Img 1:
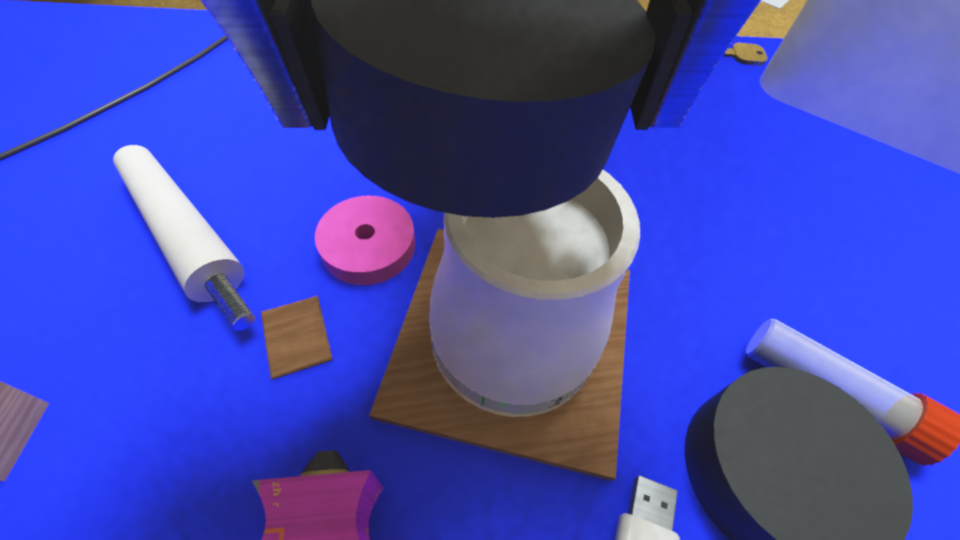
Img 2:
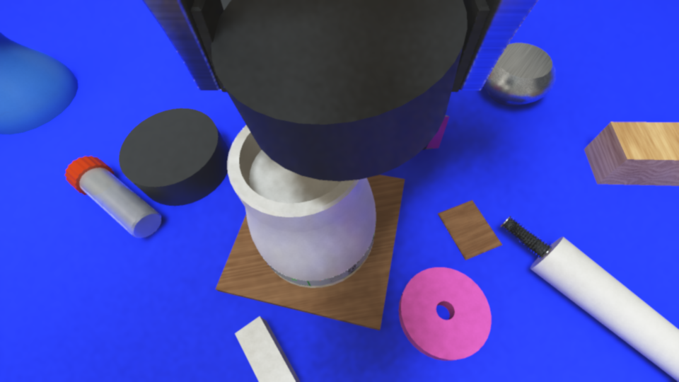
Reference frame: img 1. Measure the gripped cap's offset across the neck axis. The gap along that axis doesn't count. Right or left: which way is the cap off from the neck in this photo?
It's off to the left.
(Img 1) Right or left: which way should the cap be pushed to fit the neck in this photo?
It should be pushed to the right.
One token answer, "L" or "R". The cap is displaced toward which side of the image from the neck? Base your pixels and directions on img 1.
L
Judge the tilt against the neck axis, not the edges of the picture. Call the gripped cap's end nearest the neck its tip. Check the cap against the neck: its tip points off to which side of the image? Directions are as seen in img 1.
Left
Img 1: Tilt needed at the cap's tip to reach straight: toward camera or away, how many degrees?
Away, 4°
